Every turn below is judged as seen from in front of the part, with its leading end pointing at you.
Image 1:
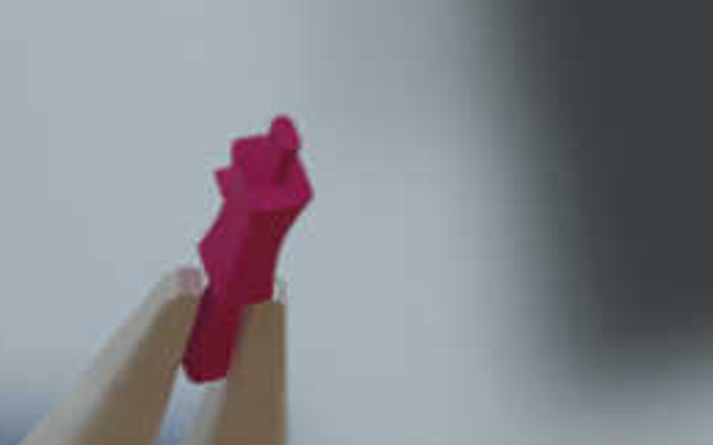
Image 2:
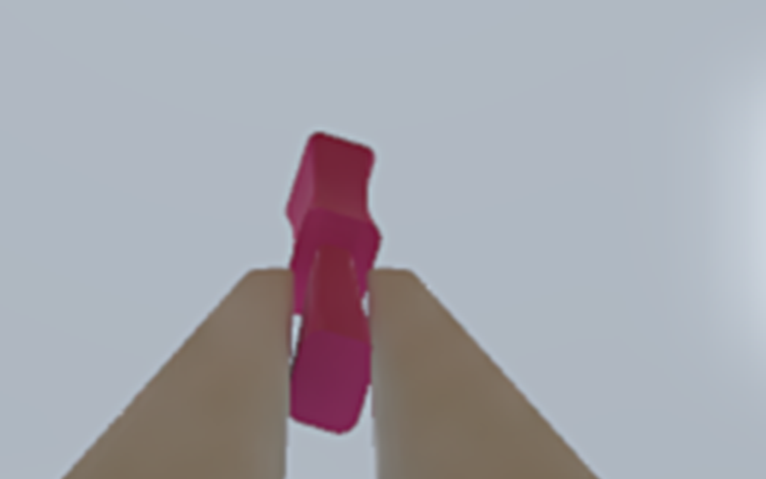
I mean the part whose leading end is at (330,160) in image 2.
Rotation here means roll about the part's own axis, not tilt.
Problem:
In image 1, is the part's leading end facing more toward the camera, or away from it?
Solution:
toward
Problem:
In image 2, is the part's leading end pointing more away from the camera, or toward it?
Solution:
away
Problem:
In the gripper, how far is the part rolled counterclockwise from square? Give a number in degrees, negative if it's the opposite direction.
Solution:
17
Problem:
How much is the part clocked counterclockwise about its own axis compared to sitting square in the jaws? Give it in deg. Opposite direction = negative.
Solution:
17
